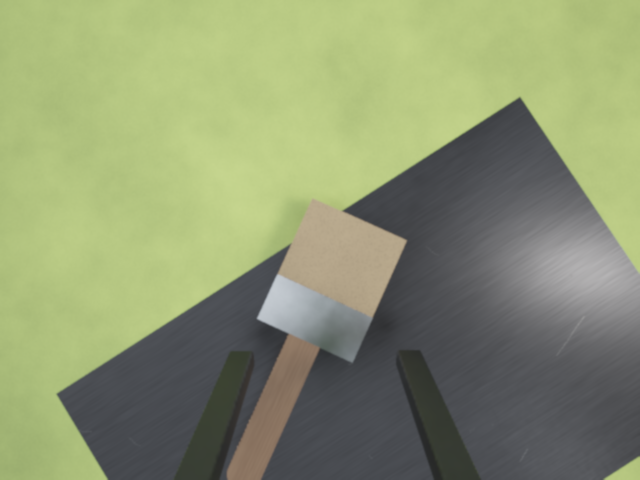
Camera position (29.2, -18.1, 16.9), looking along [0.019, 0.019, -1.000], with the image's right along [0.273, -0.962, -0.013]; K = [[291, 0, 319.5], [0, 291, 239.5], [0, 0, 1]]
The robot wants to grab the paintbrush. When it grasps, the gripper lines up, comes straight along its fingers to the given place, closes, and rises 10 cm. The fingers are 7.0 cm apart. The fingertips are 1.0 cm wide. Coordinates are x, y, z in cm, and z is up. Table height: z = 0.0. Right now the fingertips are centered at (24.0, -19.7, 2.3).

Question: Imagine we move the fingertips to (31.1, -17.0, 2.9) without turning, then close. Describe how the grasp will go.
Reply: The fingers miss it, and close on air.

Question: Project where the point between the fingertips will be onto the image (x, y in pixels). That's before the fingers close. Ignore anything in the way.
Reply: (313, 202)

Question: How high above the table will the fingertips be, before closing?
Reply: 2.9 cm
